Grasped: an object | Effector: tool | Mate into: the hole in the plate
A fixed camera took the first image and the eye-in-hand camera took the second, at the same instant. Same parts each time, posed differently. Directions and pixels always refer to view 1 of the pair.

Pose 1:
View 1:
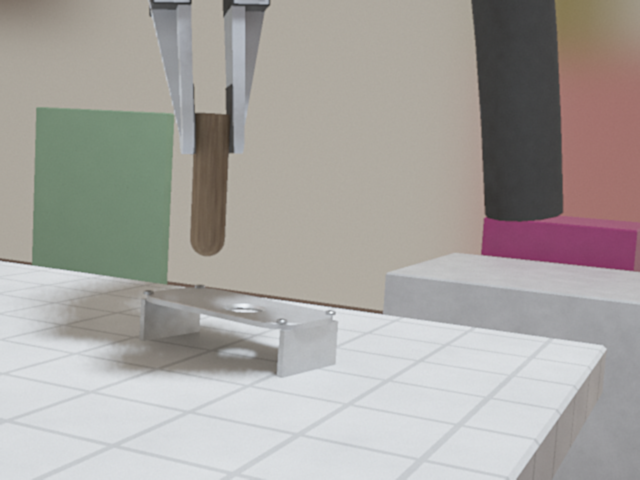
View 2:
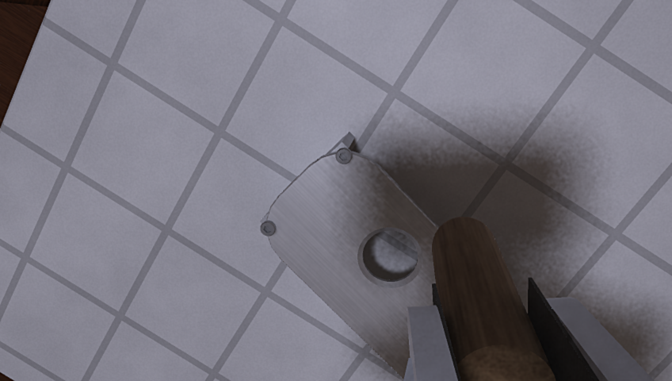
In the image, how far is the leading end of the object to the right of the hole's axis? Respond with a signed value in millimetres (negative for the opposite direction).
-19.2
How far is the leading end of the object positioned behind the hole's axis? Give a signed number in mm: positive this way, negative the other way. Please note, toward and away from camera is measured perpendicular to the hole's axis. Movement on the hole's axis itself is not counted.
-19.1
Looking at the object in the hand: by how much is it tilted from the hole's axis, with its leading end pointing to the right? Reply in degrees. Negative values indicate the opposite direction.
0
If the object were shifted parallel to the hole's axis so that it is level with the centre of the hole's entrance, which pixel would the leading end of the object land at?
[204, 313]

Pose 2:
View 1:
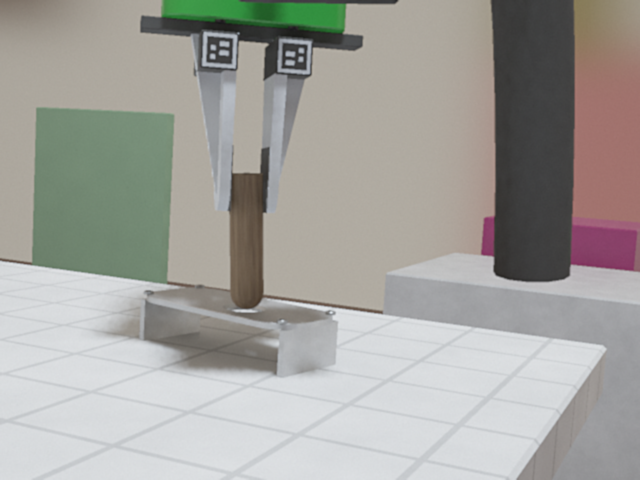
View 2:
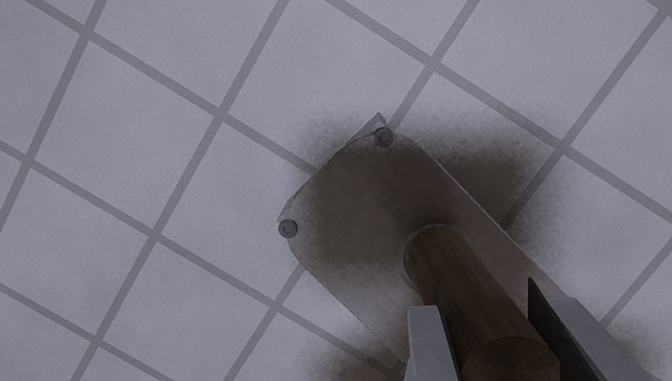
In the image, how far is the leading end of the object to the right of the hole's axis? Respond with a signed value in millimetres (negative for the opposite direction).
1.2
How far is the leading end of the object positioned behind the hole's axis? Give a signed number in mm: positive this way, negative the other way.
-4.1
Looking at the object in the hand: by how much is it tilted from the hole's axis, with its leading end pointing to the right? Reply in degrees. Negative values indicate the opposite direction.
3
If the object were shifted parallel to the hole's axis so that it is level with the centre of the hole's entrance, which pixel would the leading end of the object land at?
[247, 309]
